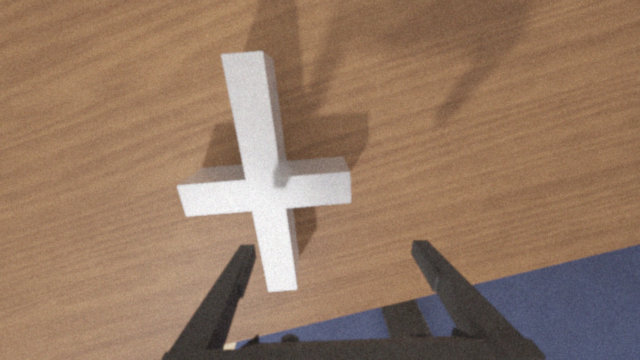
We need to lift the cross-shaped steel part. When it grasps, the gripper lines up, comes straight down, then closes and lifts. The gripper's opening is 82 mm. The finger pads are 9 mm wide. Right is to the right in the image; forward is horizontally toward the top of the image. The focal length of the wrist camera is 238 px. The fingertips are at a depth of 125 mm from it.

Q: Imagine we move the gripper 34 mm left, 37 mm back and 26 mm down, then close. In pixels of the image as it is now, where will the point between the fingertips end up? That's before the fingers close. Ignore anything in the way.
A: [280, 270]

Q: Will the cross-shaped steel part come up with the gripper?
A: No

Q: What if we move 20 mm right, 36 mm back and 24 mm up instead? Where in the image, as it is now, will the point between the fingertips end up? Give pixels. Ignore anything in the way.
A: [378, 340]

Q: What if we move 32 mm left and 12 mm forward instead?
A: [271, 230]

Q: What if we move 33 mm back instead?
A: [333, 295]
